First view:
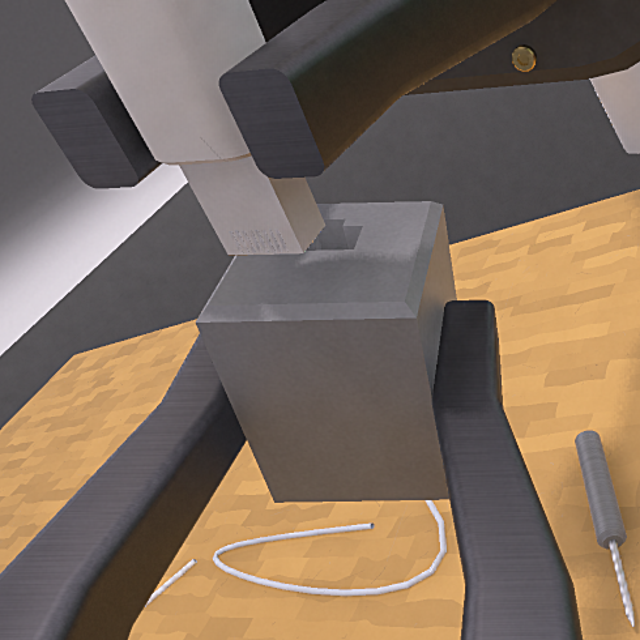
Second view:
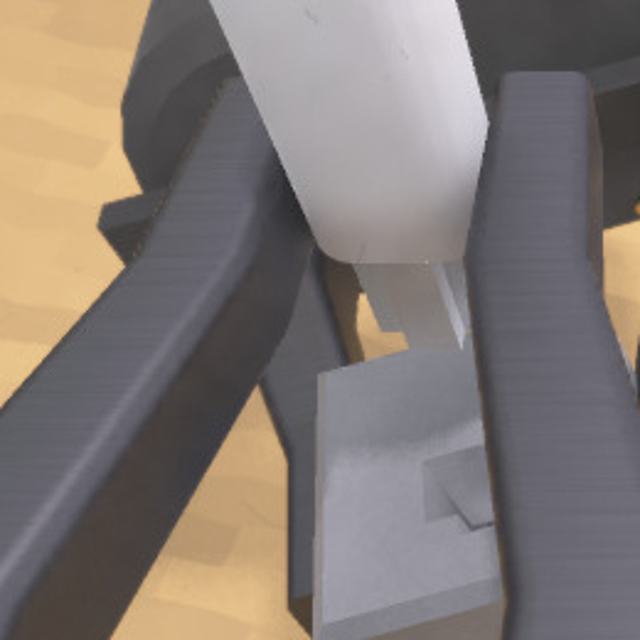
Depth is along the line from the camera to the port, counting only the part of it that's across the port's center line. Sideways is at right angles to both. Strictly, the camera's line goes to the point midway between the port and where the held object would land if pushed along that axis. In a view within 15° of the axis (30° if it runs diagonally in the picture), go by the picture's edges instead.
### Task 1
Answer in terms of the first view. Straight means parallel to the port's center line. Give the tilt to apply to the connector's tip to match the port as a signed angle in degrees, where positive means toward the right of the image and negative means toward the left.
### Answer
-8°
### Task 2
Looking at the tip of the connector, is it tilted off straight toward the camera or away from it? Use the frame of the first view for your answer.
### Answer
Toward
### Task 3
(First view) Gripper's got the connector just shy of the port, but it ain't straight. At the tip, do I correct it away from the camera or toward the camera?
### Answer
Away
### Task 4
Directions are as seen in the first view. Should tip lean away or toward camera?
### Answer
away
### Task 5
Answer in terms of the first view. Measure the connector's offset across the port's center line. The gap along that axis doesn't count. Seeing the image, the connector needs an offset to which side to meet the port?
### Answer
The right
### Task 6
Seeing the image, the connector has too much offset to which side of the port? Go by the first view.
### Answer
The left
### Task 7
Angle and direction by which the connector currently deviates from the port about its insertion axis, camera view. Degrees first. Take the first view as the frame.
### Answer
12° clockwise
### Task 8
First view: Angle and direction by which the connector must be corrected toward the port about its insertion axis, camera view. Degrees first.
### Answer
12° counterclockwise
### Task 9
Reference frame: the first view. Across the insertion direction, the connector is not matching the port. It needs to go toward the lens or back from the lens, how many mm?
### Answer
Back from the lens, 13.3 mm.
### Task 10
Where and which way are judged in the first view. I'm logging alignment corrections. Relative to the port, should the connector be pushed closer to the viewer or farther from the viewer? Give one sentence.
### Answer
It should be pushed farther from the viewer.
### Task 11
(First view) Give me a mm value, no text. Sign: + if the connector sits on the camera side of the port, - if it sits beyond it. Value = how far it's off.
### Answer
13.3
